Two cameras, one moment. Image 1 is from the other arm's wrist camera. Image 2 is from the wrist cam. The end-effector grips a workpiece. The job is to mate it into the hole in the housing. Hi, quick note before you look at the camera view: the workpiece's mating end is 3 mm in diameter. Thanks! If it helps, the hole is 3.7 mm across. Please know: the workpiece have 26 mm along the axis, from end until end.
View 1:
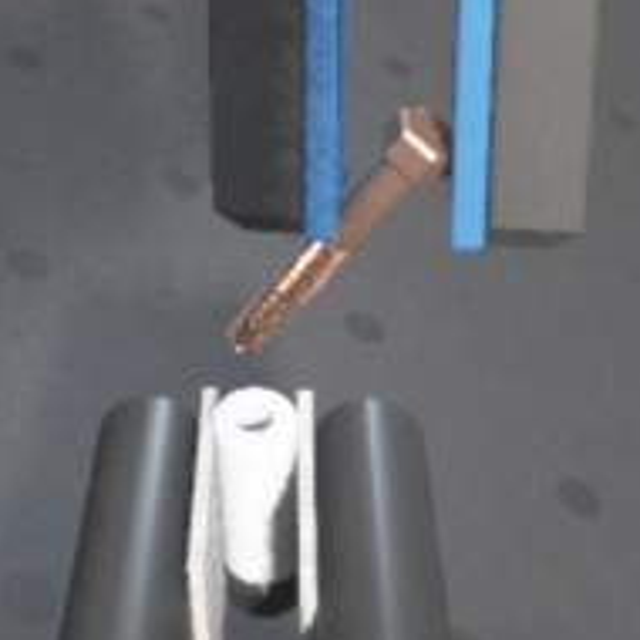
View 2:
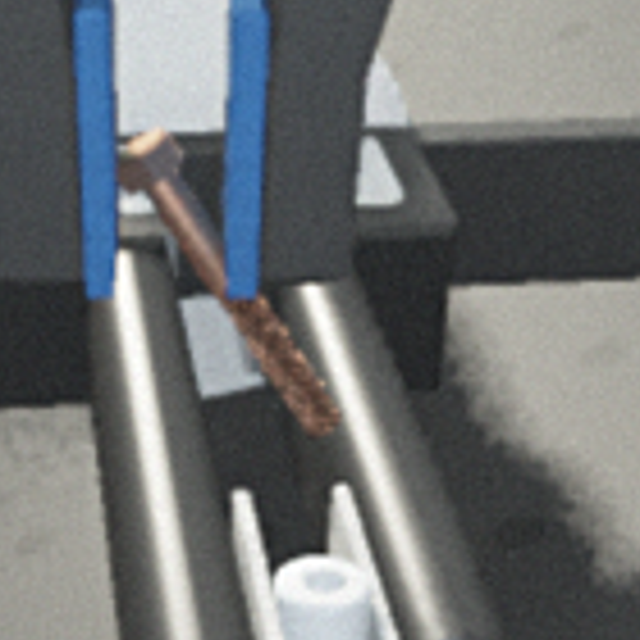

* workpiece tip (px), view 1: (243, 339)
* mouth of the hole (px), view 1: (254, 417)
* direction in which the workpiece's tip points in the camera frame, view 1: [-0.43, 0.67, 0.60]
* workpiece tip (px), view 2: (326, 425)
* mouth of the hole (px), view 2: (323, 580)
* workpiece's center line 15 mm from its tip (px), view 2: (220, 270)
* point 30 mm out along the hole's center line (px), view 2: (341, 219)
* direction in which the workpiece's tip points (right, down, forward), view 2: [0.55, 0.76, 0.34]
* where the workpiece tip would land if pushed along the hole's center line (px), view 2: (319, 559)
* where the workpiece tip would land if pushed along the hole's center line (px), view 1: (250, 444)
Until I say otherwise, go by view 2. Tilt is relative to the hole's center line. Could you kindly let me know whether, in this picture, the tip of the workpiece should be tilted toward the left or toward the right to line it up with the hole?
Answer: The tip should be tilted toward the left.
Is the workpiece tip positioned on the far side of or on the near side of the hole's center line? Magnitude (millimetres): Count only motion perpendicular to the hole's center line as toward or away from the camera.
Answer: far side, 3.1 mm
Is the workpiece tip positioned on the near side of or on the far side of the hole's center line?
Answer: far side
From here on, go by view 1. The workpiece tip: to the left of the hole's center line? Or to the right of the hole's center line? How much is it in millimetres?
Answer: left, 0.5 mm
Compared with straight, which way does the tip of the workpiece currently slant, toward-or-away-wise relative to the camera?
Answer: Away from the camera
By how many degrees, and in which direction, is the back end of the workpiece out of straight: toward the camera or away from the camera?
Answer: 10°, toward the camera
